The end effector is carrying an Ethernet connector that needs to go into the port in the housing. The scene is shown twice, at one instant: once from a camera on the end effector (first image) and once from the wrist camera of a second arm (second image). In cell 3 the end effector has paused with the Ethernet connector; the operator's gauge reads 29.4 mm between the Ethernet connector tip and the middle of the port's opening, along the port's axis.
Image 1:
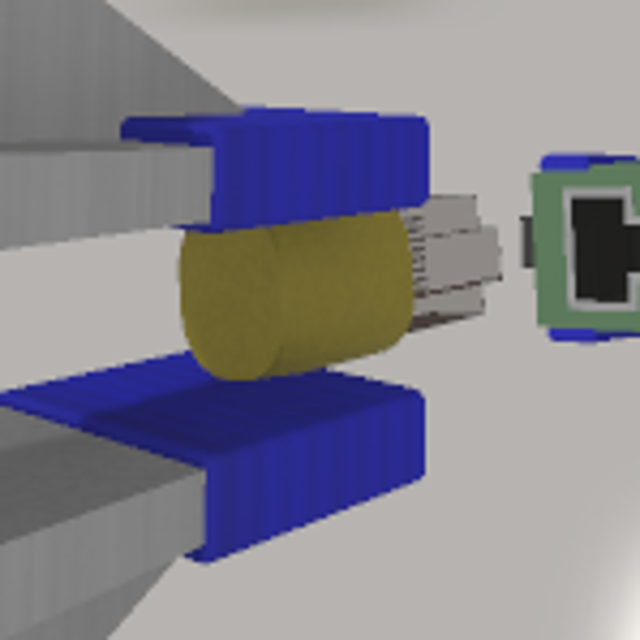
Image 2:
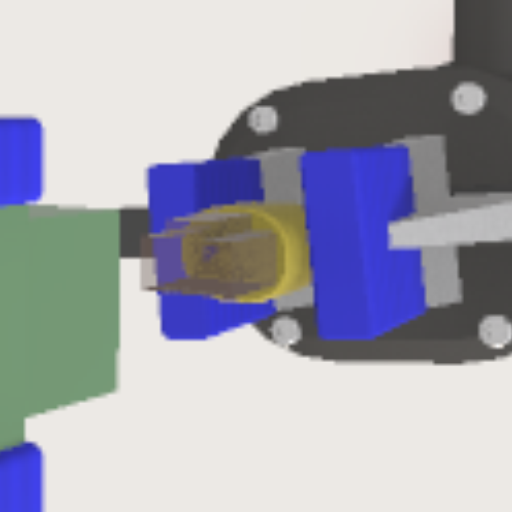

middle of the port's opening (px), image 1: x=599, y=248
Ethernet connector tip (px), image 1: x=454, y=253
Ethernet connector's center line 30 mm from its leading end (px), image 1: x=251, y=289
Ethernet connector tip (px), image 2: x=184, y=266
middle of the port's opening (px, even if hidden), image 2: x=41, y=290
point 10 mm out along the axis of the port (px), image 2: x=95, y=281
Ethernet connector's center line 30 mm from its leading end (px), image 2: x=275, y=244
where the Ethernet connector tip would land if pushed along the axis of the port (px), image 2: x=42, y=290
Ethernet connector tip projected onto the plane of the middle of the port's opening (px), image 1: x=599, y=247
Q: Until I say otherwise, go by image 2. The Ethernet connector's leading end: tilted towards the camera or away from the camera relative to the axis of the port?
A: towards
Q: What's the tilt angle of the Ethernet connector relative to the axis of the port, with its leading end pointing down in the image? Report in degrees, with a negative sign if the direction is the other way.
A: 2
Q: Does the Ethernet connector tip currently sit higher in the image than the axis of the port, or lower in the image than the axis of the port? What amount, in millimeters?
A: 0.0 mm
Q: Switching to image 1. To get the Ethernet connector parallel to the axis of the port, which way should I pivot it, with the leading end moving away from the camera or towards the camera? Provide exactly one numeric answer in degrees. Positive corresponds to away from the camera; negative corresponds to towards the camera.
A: -1
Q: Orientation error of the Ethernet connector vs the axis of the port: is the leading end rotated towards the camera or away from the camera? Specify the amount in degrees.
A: away, 1°
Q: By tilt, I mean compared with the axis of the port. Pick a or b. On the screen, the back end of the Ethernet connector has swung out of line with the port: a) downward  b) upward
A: a
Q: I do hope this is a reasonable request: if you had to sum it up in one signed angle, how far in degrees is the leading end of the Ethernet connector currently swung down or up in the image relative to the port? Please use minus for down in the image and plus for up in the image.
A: +5°
